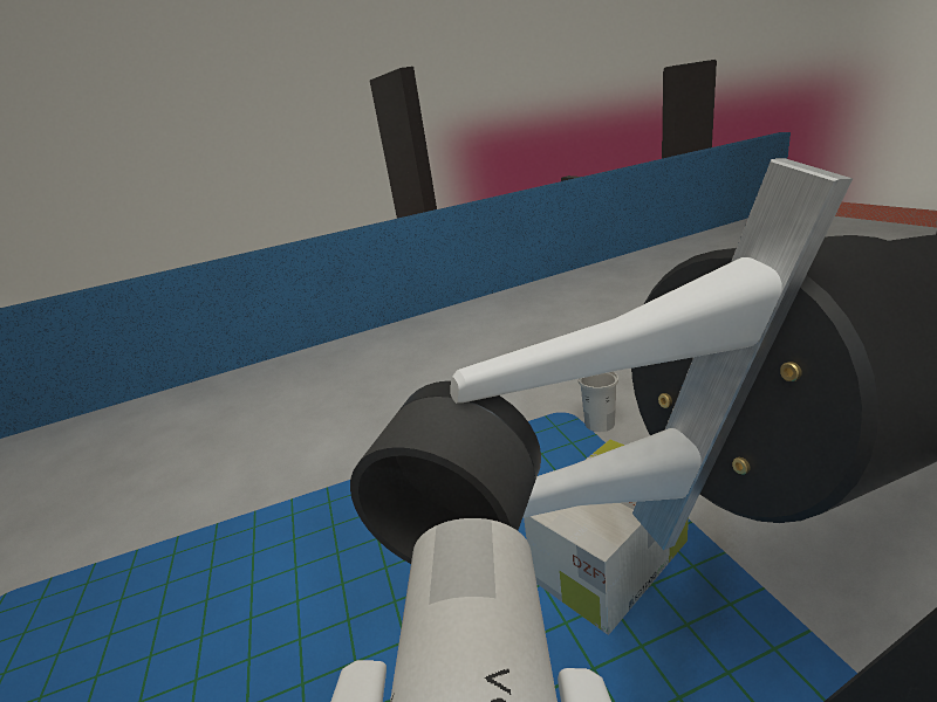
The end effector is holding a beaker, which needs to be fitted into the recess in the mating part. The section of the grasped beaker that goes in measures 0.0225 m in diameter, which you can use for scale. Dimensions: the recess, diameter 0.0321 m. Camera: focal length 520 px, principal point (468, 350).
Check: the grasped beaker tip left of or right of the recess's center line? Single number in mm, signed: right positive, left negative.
11
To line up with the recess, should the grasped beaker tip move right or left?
Left
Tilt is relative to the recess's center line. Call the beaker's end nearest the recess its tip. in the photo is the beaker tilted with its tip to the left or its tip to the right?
left
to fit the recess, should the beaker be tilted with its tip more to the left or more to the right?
right
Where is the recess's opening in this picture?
(427, 517)
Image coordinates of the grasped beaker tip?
(472, 556)
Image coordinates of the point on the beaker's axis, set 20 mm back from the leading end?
(473, 668)
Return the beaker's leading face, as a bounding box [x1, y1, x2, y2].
[413, 518, 531, 590]
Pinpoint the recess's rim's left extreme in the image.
(359, 481)
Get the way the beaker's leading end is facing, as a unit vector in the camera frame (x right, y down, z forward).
[0.00, -0.56, 0.83]
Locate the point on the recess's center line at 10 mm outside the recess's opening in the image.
(405, 556)
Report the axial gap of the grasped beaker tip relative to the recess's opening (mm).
5 mm
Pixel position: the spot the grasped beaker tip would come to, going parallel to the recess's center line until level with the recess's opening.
(481, 534)
